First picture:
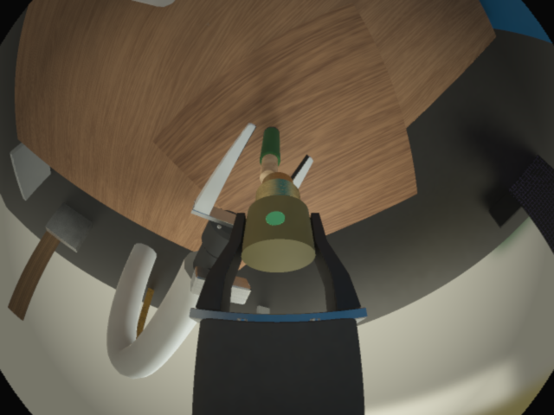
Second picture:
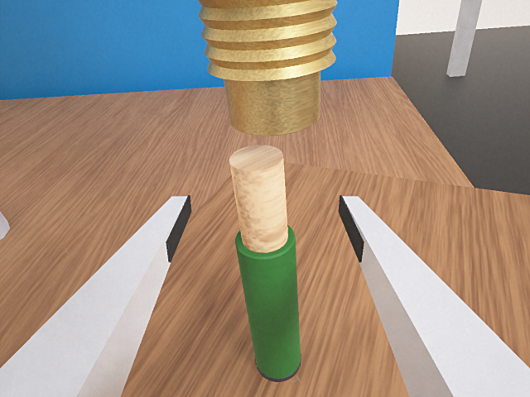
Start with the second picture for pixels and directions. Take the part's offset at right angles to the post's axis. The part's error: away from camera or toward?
Away from the camera.
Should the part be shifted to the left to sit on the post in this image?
Yes
